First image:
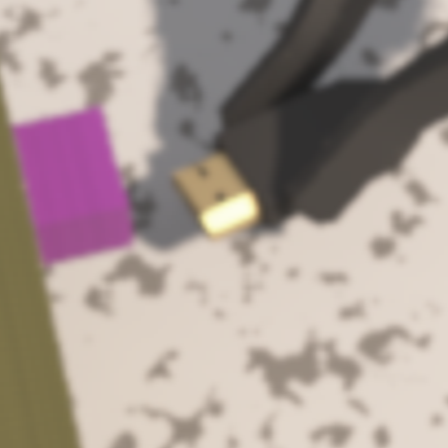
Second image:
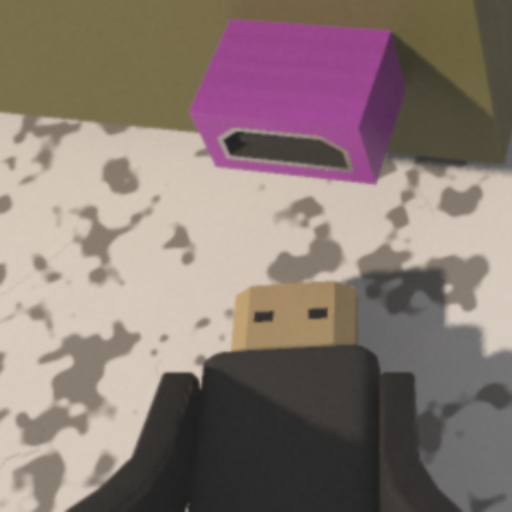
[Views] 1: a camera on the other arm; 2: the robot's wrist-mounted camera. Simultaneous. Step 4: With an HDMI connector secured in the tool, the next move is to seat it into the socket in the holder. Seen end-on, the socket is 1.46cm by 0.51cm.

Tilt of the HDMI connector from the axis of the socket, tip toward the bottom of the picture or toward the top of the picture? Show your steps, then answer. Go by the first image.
Tip at (189, 205)
20 mm back along its center line: (298, 155)
If it were straight, that would be at (310, 178)
The difference has a component of 24.7 px toward the top of the picture
At about 6.18 px/mm, that's 24.7 / 6.18 = 4.0 mm
Its back end leans asin(4.0 / 20) = 12° that way, so its tip points toward the bottom of the picture
Answer: Down
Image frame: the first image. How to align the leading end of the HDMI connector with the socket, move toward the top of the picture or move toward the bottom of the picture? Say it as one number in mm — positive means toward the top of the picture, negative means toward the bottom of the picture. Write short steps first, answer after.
Tip at (189, 205), socket at (118, 175)
Gap along the axis ≈ 10.5 mm
Pushed straight in, it lands at (125, 219)
Its miss has a component of 44.5 px toward the bottom of the picture
Scale that way ≈ 6.41 px/mm
Offset = 44.5 / 6.41 = 6.9 mm
Answer: +6.9
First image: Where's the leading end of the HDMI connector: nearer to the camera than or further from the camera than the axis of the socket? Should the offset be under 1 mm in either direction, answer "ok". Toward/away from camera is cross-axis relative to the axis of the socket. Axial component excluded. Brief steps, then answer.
The first image: tip at (189, 205), socket at (118, 175)
The second image: tip at (296, 292), socket at (283, 148)
Let g be the gap along the axis, d the offset away from the first image's camera, and s the offset downward in the first image
s ≈ 6.9 mm
In the first image it looks 10.0 mm out along the axis: 1.0 g - 0.04 d = 10.0
In the second image it looks 7.2 mm across the axis (right is positive): 0.89 d - 0.46 s = 7.2
Solving: g = 10.5 mm, d = 11.7 mm
Answer: Further
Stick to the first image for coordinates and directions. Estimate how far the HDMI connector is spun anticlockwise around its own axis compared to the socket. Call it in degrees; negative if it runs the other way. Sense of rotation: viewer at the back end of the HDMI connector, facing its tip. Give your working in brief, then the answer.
Across its tip, its midline runs from (169, 176) to (209, 234)
Matched to the socket, that would run from (169, 174) to (209, 236)
So it's rolled about 4° clockwise
Answer: -4
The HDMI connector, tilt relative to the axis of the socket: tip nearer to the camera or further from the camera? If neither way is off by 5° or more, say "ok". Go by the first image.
Nearer
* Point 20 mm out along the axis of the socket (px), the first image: (245, 147)
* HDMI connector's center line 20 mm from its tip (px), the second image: (287, 458)
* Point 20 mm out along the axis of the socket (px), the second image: (224, 303)
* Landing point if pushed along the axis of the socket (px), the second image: (321, 217)
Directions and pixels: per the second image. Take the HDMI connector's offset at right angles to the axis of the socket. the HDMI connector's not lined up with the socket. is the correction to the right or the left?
to the left
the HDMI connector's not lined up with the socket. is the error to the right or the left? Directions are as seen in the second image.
to the right
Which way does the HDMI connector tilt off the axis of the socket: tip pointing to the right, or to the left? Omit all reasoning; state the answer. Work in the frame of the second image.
Left
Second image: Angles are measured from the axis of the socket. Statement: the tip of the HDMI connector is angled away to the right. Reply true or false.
false
